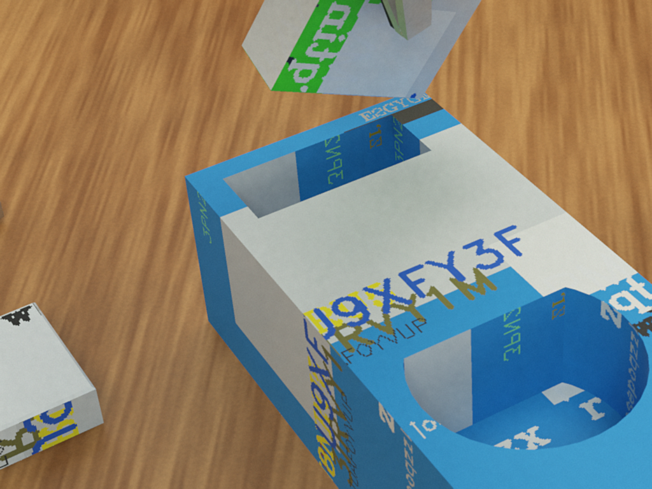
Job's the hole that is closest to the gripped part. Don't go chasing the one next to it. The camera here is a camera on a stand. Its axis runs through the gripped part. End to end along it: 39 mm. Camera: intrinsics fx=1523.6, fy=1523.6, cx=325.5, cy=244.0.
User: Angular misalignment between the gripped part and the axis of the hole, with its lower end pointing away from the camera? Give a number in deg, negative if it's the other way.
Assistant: 2
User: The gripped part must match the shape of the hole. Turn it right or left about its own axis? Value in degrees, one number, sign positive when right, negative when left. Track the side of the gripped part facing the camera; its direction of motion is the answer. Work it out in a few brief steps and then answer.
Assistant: Across its lower end, its midline runs from (319, 56) to (345, 94)
Matched to the hole, that would run from (319, 56) to (345, 94)
So it's rolled about 0°
Answer: 0
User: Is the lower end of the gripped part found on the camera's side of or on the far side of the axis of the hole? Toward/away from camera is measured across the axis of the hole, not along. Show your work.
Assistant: Lower end at (332, 75), hole at (327, 164)
Gap along the axis ≈ 20.9 mm
Pushed straight in, it lands at (339, 165)
Its miss has a component of 1.9 px towards the camera
Scale that way ≈ 2.96 px/mm
Offset = 1.9 / 2.96 = 0.6 mm
Answer: camera's side
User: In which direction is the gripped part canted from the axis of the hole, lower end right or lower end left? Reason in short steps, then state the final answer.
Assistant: Lower end at (332, 75)
10 mm back along its center line: (355, 34)
If it were straight, that would be at (328, 29)
The difference has a component of 26.7 px right
At about 5.42 px/mm, that's 26.7 / 5.42 = 4.9 mm
Its tail end leans asin(4.9 / 10) = 29° that way, so its lower end points left
Answer: left
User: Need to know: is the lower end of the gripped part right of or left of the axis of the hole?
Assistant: right
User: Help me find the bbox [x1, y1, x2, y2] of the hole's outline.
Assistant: [222, 114, 431, 218]
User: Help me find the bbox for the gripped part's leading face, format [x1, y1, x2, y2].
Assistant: [245, 51, 414, 98]
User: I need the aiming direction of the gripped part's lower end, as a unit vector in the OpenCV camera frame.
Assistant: [-0.43, 0.70, 0.57]
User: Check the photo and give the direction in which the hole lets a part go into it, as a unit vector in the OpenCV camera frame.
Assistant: [0.07, 0.78, 0.62]
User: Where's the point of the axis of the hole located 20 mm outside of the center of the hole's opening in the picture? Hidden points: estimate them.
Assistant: (319, 78)
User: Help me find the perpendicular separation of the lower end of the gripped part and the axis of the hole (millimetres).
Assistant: 2.5
